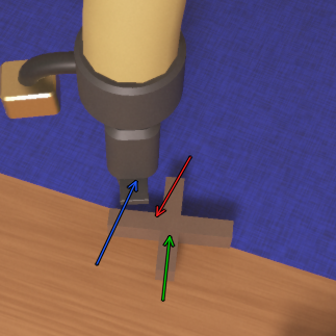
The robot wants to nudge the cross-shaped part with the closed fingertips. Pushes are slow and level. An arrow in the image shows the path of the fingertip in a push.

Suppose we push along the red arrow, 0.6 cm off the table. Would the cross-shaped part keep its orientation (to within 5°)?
No

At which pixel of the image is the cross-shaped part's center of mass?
(170, 228)

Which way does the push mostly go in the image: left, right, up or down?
down
